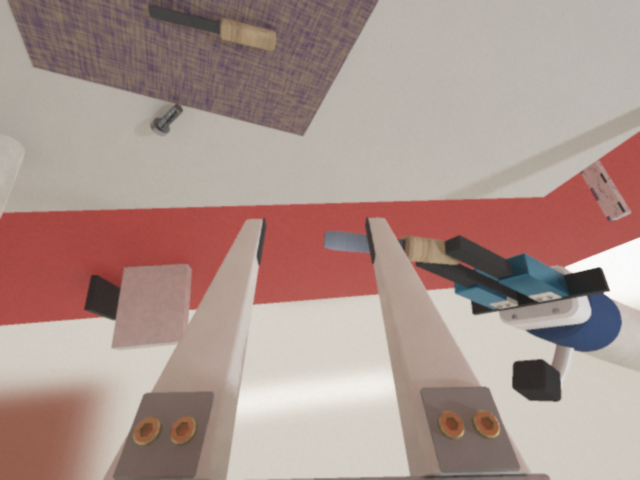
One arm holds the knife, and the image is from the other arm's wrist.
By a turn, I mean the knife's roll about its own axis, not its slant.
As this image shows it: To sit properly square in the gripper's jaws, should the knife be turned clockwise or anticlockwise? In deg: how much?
Anticlockwise, 19°
